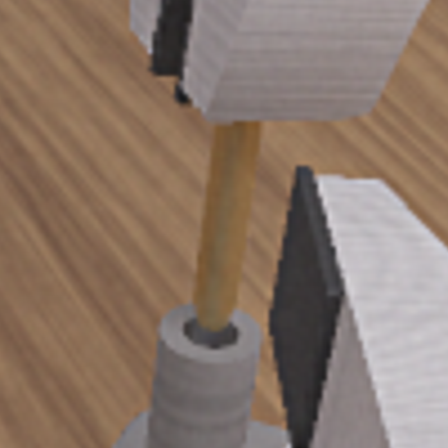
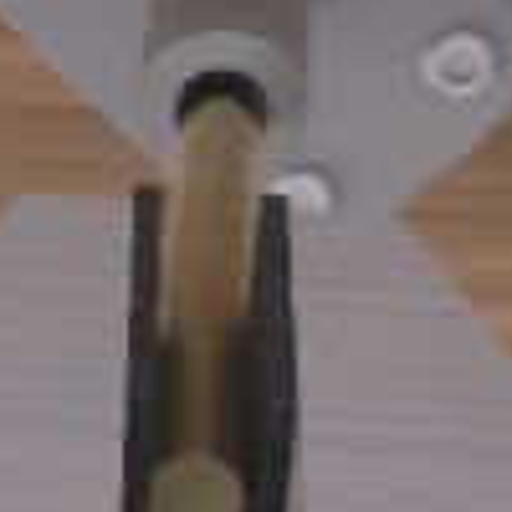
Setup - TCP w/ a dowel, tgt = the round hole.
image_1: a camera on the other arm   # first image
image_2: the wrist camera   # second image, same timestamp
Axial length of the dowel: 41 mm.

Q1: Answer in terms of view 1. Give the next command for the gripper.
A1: It's lined up and straight, so guide it straight in.
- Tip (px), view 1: (212, 322)
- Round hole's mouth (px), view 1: (211, 331)
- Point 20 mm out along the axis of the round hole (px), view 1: (235, 148)
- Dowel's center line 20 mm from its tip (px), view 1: (236, 136)
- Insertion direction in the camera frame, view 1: [-0.03, 0.87, 0.50]
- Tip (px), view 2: (221, 120)
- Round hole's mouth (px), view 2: (221, 113)
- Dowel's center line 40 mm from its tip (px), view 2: (194, 485)
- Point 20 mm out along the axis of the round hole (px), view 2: (210, 269)
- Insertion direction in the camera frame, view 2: [0.07, -0.41, 0.91]
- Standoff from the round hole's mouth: 1.1 mm
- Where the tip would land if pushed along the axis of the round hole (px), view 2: (221, 112)
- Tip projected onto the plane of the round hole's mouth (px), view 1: (210, 331)
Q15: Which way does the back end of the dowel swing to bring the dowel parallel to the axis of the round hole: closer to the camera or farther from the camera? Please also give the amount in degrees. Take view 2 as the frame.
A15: Closer, 0.1°
